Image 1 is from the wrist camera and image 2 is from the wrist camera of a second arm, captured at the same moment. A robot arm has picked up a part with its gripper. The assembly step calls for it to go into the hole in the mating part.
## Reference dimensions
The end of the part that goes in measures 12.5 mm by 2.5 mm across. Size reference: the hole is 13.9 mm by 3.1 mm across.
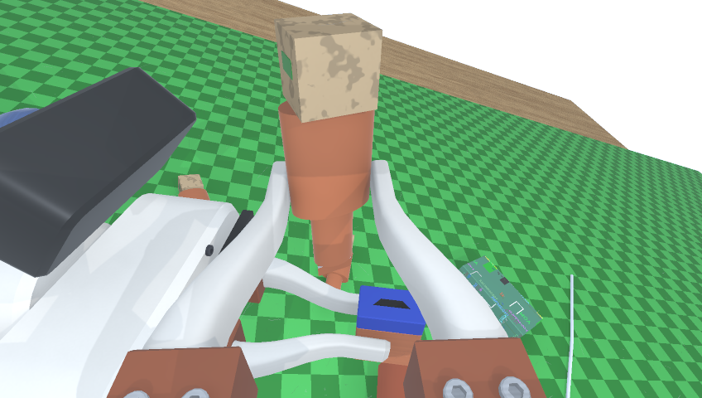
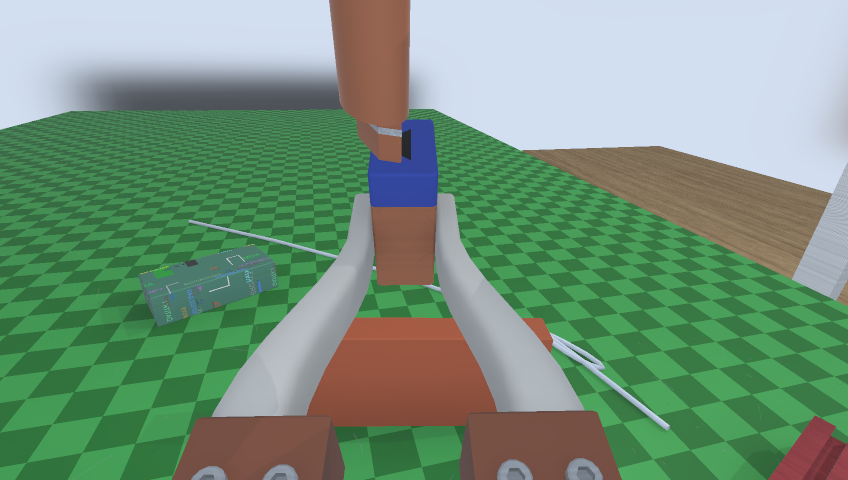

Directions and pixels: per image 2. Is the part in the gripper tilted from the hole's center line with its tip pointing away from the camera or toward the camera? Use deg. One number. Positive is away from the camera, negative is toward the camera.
1

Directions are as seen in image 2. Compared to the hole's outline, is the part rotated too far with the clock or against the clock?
against

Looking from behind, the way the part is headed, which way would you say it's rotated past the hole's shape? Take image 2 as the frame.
Counterclockwise.

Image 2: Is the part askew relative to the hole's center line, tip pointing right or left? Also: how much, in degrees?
left, 1°

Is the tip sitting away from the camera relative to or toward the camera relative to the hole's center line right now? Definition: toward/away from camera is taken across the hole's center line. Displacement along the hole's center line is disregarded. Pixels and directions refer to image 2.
toward

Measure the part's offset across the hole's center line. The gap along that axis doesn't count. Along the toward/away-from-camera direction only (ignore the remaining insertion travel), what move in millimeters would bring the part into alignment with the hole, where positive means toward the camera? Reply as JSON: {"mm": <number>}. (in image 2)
{"mm": -22.3}
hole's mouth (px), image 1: (391, 303)
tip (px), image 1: (333, 268)
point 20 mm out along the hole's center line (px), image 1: (398, 268)
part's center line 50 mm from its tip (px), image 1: (329, 149)
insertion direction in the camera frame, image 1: [-0.04, 0.77, 0.63]
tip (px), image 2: (375, 146)
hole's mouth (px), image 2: (403, 143)
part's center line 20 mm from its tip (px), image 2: (368, 2)
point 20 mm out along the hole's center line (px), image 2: (401, 45)
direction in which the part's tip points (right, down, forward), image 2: [-0.04, 0.73, 0.69]
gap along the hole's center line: 11.6 mm
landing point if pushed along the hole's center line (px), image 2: (379, 206)
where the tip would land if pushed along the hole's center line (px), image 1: (333, 287)
